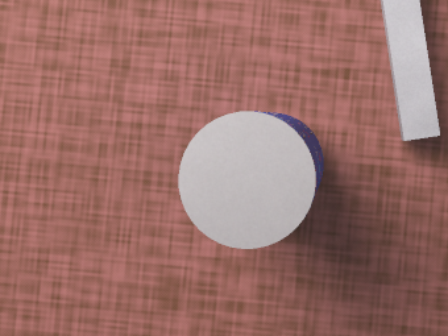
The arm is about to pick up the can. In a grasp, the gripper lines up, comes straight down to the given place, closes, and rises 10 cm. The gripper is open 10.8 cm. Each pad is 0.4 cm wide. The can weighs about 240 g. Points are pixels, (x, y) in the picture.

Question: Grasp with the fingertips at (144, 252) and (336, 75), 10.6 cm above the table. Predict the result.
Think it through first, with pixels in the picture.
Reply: Way in: clear.
The fingers overlap it by 2.8 cm from their tips.
Width at the pads: 5.1 cm
Once gripped, the pads press on it about 5° from head-on.
Weight: about 240 g
Center of mass: (262, 170), 0.7 cm horizontally from the middle of where it's gripped
The pads can hold that.
Answer: It's held firmly, and lifts cleanly.
